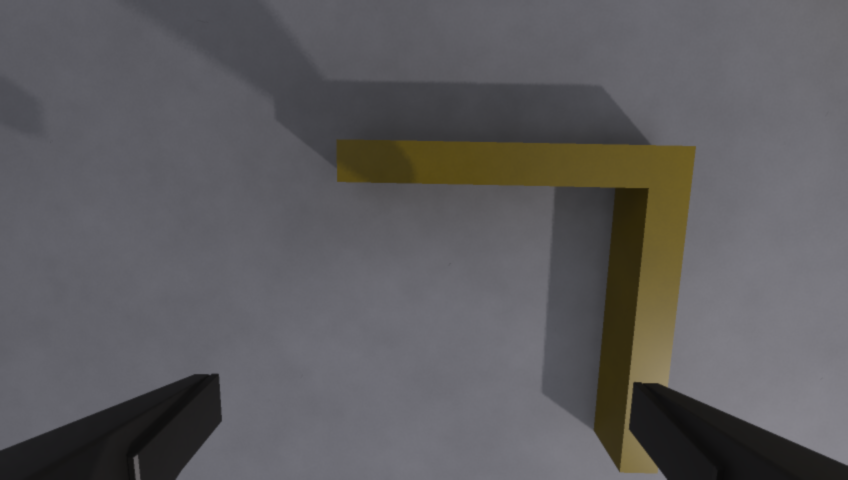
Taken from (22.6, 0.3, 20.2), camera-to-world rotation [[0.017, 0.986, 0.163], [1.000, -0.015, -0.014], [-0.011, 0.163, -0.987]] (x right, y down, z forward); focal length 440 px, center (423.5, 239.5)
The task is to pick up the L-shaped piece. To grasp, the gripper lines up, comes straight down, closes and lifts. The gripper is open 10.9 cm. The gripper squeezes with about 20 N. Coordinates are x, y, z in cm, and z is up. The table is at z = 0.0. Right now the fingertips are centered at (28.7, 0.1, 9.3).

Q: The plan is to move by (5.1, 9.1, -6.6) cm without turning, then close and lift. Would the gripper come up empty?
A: No
